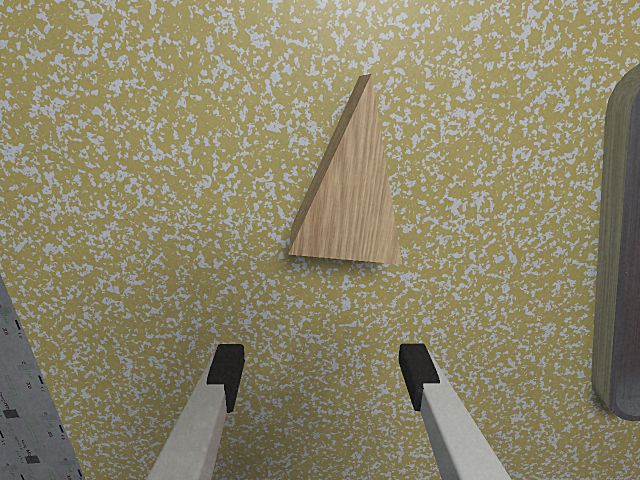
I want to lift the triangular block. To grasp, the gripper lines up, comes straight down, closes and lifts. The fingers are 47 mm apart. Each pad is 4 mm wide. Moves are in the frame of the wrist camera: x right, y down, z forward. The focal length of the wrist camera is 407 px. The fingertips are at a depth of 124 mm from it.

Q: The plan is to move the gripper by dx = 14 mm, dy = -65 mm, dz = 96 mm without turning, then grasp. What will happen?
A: It's held firmly, and lifts cleanly.

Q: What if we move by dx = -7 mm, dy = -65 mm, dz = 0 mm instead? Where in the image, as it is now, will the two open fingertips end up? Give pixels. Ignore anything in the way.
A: [221, 139] and [375, 141]

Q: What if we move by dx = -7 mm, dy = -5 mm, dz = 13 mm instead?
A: [230, 326] and [369, 325]
